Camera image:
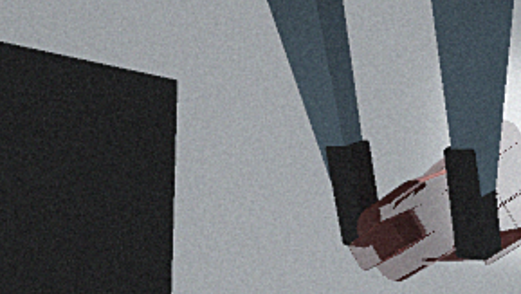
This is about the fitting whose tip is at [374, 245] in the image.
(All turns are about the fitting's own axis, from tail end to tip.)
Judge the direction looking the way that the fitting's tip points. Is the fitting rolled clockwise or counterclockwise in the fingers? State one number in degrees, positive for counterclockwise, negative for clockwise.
-31
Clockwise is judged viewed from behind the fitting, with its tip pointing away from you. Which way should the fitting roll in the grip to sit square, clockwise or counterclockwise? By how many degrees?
counterclockwise, 31°
